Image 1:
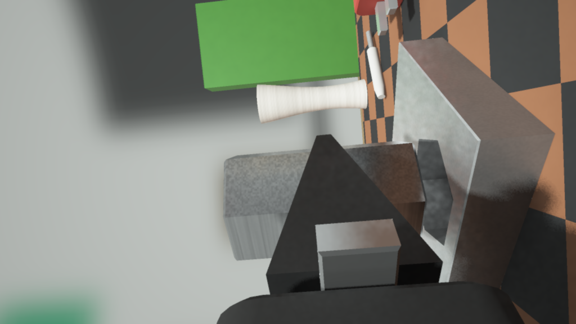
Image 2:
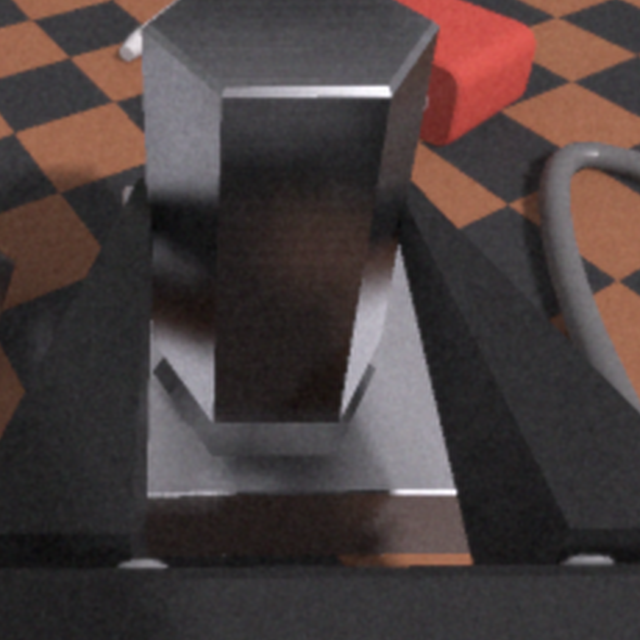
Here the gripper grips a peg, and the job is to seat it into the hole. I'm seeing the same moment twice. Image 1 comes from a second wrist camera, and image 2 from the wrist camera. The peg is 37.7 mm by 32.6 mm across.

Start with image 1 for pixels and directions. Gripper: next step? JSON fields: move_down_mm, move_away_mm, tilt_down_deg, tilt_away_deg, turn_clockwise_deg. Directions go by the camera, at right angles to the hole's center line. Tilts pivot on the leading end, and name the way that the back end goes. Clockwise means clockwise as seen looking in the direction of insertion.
{"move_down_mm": 0.1, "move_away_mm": 0.0, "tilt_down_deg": 0, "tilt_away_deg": 0, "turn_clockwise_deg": 0}
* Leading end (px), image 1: (409, 190)
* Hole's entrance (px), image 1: (430, 188)
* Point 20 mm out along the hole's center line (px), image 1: (370, 194)
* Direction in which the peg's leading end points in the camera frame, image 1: [0.99, -0.09, -0.05]
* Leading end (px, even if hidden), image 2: (266, 342)
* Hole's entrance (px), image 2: (264, 370)
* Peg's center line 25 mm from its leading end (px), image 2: (275, 227)
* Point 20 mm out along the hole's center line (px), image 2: (270, 285)
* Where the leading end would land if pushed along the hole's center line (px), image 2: (264, 370)
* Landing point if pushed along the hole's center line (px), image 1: (430, 188)
